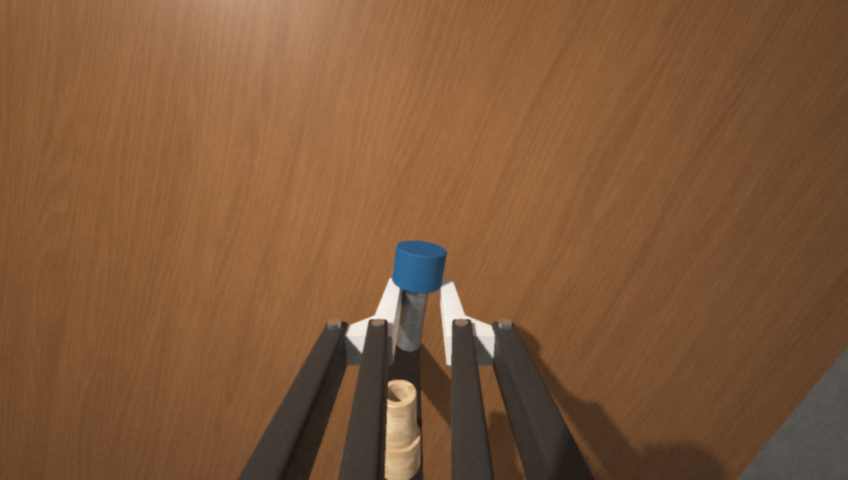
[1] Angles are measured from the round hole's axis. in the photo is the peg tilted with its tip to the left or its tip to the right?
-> left
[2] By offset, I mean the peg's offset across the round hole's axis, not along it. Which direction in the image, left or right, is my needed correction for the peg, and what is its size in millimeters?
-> Left, 5.7 mm
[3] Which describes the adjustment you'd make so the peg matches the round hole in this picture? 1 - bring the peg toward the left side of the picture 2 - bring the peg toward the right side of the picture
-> 1
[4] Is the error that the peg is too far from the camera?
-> Yes
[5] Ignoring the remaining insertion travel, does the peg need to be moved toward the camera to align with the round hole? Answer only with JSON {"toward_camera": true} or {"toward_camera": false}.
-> {"toward_camera": true}
